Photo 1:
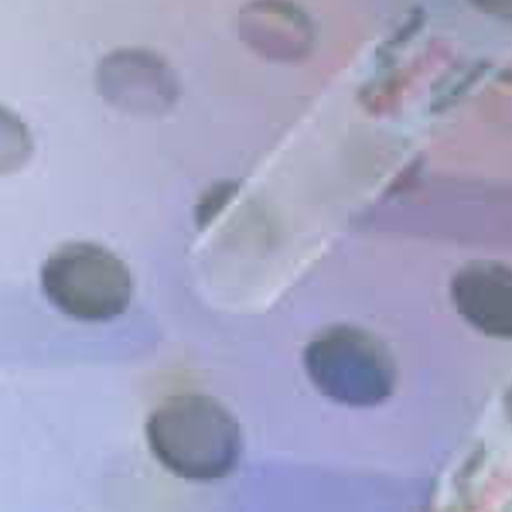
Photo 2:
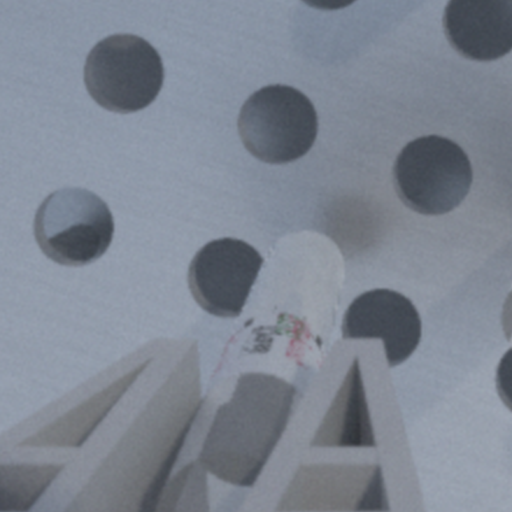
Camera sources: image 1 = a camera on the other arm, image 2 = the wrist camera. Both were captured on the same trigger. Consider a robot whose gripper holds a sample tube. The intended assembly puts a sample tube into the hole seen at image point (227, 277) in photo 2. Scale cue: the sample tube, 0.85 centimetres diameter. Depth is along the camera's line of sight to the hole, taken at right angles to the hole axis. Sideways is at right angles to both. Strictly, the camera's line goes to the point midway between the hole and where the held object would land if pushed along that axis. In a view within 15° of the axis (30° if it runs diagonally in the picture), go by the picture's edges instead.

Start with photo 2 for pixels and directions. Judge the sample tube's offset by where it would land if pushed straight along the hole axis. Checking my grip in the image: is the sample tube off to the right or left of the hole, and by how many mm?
Right, 11.3 mm

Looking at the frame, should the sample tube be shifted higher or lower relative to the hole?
Lower

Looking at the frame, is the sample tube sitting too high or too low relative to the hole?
Too high

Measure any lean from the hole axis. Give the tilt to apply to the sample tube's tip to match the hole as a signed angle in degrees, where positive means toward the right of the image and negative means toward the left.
+11°

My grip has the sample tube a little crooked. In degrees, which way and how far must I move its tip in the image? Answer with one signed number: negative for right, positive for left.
-11°
